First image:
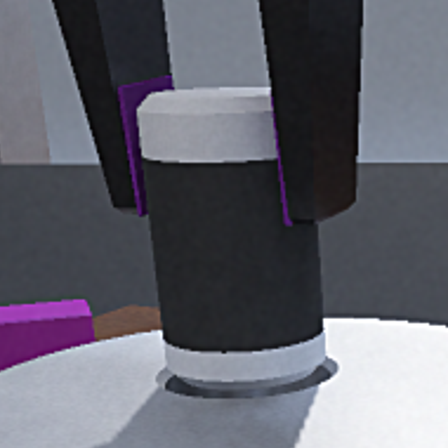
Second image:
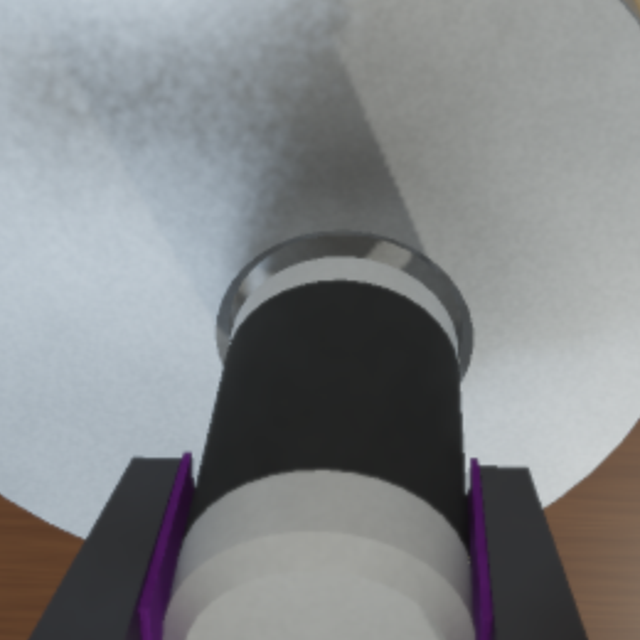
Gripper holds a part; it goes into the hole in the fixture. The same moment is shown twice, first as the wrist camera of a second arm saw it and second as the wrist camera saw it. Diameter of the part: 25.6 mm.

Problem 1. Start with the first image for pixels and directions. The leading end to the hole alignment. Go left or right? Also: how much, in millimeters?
0.0 mm
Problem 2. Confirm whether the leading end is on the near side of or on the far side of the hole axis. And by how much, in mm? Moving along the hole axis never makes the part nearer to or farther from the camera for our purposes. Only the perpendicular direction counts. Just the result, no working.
far side, 0.1 mm
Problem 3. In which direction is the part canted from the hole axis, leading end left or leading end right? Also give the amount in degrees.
0 degrees
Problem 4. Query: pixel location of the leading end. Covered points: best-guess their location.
(248, 370)
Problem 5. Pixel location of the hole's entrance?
(248, 371)
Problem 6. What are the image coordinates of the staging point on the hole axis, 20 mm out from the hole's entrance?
(237, 248)
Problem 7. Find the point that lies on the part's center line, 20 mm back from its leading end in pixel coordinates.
(236, 247)
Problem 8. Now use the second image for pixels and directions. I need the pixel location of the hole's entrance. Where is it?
(344, 341)
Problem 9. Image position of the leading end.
(345, 342)
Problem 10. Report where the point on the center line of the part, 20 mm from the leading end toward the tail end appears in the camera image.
(334, 464)
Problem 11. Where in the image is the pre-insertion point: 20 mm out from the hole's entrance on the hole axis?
(333, 463)
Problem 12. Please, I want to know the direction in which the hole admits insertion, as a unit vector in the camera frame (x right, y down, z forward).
[0.01, -0.47, 0.88]
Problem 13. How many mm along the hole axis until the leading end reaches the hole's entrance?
0.2 mm
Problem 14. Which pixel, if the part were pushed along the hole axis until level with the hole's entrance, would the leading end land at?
(345, 341)
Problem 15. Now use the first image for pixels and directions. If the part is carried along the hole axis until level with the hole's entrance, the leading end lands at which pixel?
(248, 371)
